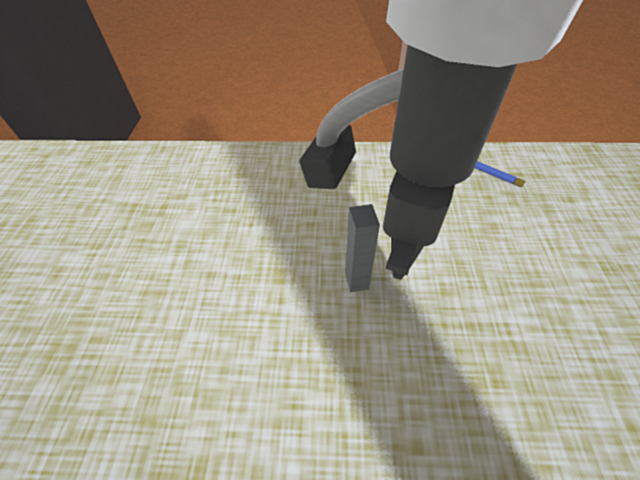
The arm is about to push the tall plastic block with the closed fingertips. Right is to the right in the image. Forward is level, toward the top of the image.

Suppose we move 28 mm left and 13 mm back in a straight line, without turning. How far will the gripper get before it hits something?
About 10 mm
